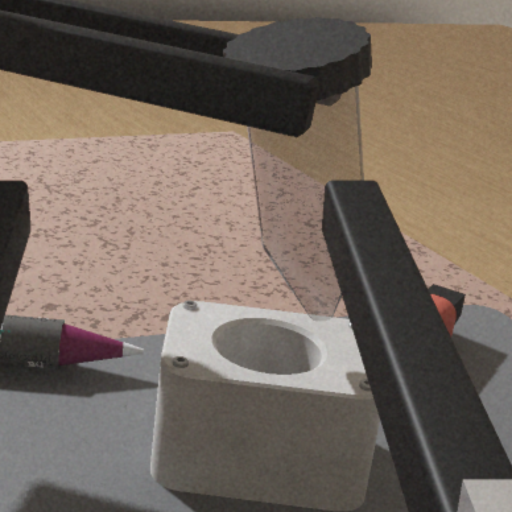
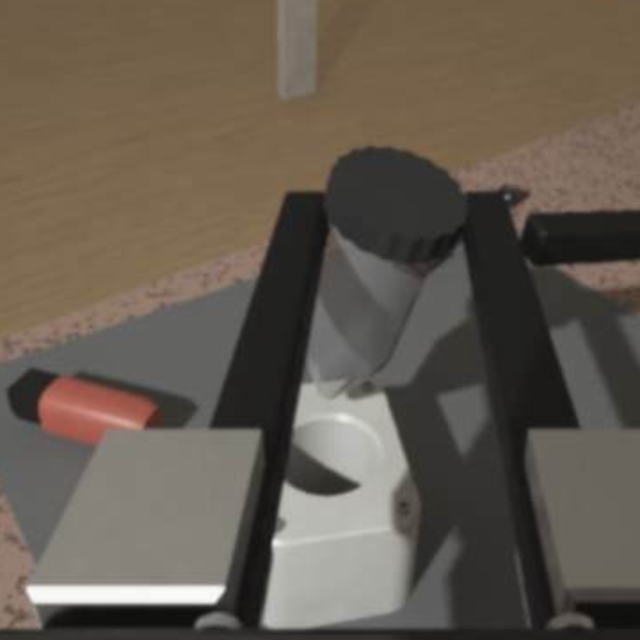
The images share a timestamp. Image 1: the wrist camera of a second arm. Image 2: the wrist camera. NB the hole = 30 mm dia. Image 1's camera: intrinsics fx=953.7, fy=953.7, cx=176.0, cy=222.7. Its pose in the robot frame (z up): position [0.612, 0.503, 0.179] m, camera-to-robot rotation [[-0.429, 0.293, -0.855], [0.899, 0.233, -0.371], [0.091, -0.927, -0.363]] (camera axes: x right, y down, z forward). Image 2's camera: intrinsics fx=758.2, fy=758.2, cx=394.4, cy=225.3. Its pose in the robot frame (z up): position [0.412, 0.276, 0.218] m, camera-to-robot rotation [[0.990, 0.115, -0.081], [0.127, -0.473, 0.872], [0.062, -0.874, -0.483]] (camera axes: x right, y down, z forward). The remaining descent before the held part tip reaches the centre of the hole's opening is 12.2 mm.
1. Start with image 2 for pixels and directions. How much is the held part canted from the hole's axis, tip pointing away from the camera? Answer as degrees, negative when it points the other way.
11
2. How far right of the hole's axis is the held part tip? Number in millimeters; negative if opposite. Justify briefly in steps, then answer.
Tip at (328, 390), hole at (327, 452)
Gap along the axis ≈ 12.2 mm
Pushed straight in, it lands at (327, 420)
Its miss has a component of 1.4 px left
Scale that way ≈ 3.35 px/mm
Offset = 1.4 / 3.35 = 0.4 mm
Answer: -0.4
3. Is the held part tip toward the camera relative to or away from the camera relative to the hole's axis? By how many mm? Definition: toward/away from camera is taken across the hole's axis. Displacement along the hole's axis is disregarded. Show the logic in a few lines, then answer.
Image 2: tip at (328, 390), hole at (327, 452)
Image 1: tip at (321, 314), hole at (269, 344)
Let g be the gap along the axis, d the offset away from image 2's camera, and s the offset to the right in image 2
s ≈ -0.4 mm
In image 2 it looks 17.8 mm out along the axis: 0.7 g + 0.72 d = 17.8
In image 1 it looks 12.9 mm across the axis (right is positive): 0.99 d - 0.1 s = 12.9
Solving: g = 12.1 mm, d = 13.0 mm
Answer: away, 13.0 mm
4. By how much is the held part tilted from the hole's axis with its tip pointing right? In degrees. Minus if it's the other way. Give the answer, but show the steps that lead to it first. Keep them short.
Tip at (328, 390)
50 mm back along its center line: (370, 273)
If it were straight, that would be at (331, 246)
The difference has a component of 38.9 px right
At about 3.8 px/mm, that's 38.9 / 3.8 = 10.2 mm
Its back end leans asin(10.2 / 50) = 12° that way, so its tip points left
Answer: -12
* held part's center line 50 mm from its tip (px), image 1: (306, 150)
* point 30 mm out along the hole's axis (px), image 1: (283, 246)
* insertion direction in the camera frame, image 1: [-0.09, 0.93, 0.36]
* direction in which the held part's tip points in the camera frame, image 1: [0.15, 0.86, 0.49]
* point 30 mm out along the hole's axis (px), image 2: (330, 372)
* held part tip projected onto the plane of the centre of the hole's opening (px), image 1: (315, 353)
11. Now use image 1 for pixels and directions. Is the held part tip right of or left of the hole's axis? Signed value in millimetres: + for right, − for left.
12.9
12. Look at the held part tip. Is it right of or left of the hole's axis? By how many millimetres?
right, 12.9 mm
